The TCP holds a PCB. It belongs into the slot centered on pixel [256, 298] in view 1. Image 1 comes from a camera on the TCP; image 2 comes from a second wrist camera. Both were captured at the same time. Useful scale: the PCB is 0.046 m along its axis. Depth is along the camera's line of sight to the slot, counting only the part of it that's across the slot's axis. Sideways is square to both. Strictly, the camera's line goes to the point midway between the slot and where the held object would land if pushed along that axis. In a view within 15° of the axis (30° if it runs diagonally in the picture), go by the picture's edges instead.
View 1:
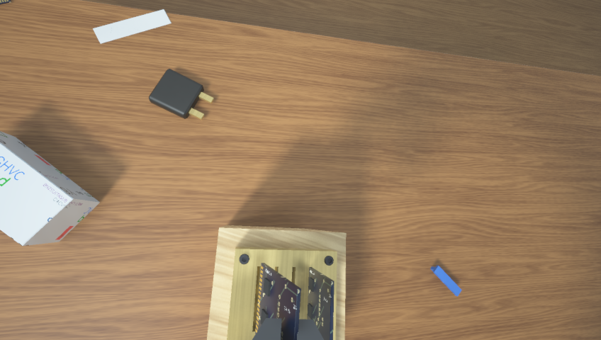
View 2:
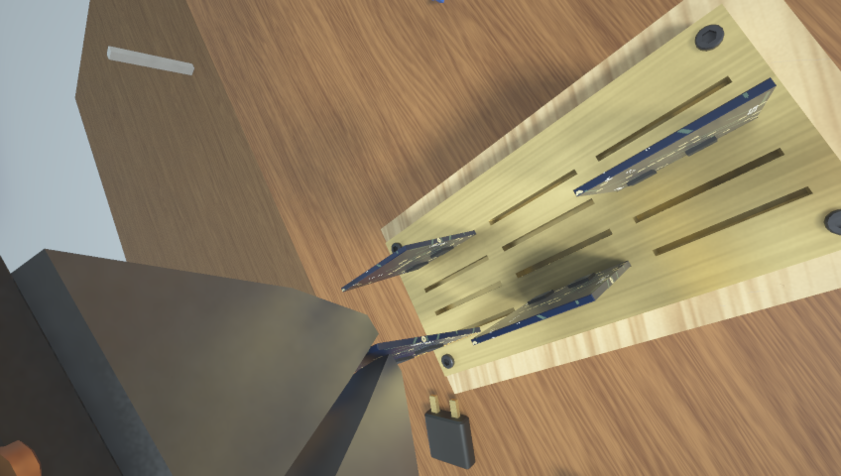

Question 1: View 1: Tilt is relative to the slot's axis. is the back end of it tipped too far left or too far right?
right
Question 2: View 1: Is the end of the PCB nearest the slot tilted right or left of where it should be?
left
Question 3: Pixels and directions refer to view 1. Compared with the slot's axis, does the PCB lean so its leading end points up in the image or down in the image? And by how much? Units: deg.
up, 4.2 degrees
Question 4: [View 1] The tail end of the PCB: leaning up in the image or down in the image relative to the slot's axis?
down
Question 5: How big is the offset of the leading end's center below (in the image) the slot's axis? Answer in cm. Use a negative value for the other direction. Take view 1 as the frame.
-0.49
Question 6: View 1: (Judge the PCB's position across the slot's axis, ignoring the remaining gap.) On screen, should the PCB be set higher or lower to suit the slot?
lower
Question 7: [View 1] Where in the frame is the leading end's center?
[259, 297]
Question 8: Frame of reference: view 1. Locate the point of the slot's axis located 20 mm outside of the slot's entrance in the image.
[259, 309]
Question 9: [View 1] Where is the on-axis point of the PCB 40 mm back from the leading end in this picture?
[290, 332]
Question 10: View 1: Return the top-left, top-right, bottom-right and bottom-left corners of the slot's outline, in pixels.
[257, 266], [260, 266], [255, 331], [252, 331]
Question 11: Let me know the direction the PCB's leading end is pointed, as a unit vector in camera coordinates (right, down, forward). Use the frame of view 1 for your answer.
[-0.43, 0.11, 0.90]
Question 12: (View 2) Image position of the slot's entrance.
[478, 324]
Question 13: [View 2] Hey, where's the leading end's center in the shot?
[442, 344]
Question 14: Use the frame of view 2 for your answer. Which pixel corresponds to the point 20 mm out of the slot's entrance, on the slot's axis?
[448, 342]
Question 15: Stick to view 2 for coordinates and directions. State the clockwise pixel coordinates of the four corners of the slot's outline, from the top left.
[445, 335], [513, 307], [516, 312], [447, 339]
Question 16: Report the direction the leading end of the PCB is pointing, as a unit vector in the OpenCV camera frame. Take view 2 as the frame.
[0.65, 0.11, 0.76]
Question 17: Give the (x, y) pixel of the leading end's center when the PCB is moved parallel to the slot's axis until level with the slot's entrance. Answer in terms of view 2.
[468, 328]
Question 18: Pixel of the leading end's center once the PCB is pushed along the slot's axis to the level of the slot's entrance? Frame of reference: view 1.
[257, 289]
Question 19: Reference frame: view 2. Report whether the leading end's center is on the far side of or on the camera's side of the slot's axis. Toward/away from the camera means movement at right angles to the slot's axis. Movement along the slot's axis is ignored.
far side
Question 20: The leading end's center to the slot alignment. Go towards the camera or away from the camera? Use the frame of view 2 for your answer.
towards
